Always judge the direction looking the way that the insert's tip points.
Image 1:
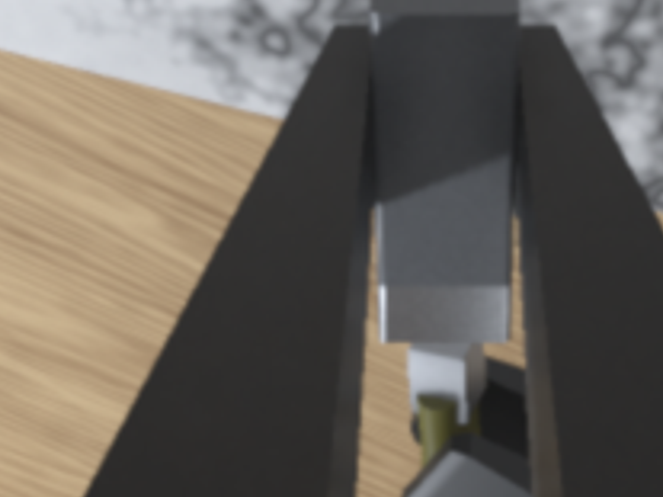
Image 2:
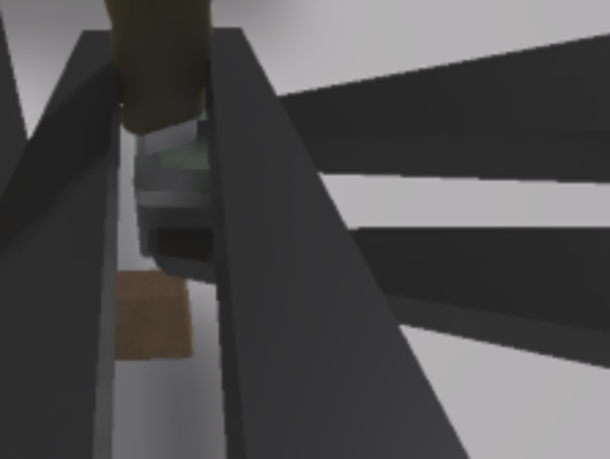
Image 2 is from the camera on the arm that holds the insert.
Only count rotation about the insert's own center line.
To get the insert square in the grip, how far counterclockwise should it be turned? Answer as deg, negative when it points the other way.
-17
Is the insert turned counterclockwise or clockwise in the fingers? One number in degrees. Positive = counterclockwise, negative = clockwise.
+17
